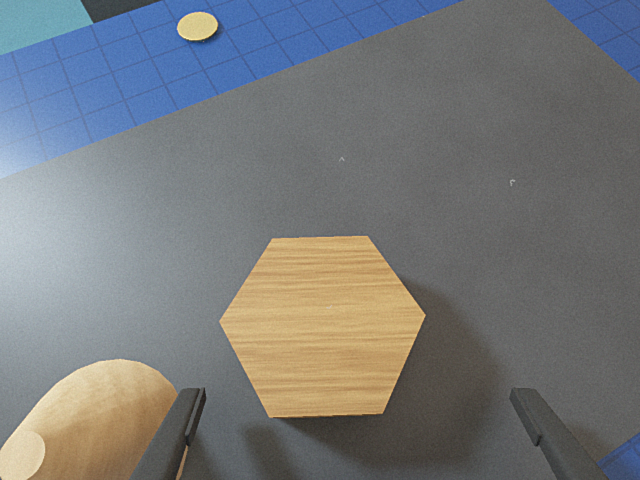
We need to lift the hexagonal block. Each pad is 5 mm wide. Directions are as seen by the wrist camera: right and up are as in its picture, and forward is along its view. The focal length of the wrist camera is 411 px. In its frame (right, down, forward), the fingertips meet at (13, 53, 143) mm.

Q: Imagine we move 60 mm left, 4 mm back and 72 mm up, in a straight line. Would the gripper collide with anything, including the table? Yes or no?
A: No
